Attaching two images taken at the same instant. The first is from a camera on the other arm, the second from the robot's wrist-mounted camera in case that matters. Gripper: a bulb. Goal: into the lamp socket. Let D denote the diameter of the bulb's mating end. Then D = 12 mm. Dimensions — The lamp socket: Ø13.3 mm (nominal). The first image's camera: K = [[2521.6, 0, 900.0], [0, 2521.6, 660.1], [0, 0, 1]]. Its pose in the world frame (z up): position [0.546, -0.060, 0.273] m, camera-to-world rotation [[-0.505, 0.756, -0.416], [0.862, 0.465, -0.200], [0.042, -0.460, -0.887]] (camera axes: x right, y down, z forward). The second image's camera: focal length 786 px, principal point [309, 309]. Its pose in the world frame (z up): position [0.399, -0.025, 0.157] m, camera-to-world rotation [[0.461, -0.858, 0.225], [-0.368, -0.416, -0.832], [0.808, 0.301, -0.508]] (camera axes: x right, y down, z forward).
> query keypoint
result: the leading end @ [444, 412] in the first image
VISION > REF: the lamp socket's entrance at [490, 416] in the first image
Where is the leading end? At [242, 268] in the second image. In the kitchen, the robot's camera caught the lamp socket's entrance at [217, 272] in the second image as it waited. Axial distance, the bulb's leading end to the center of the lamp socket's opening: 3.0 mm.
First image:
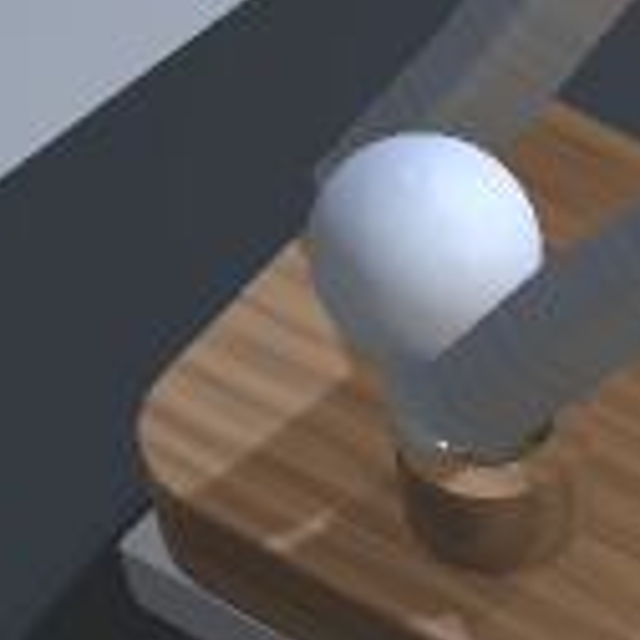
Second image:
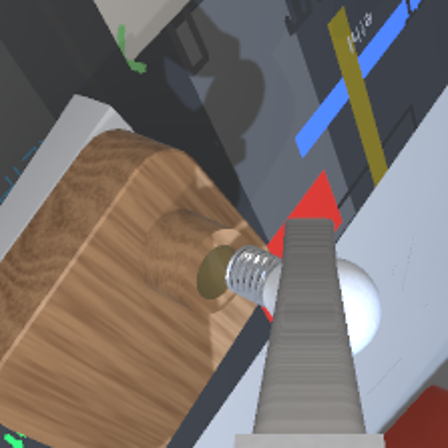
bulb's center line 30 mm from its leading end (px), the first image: [421, 221]
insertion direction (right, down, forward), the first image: [-0.08, 0.52, 0.85]
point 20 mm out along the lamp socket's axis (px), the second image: [283, 304]
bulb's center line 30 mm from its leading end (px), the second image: [345, 316]
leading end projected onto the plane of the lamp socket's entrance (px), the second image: [232, 263]
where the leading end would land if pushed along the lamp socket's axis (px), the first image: [446, 429]

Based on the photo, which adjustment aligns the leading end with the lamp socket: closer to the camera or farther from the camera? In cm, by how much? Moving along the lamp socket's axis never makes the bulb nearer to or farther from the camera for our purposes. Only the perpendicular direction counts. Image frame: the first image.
farther, 0.12 cm

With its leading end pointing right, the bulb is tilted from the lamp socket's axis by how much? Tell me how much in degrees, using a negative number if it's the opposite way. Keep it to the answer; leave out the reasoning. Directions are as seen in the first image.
0

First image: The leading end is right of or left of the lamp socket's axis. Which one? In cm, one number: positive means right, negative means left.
-0.48

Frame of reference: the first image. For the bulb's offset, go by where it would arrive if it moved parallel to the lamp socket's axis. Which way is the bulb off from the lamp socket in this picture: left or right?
left
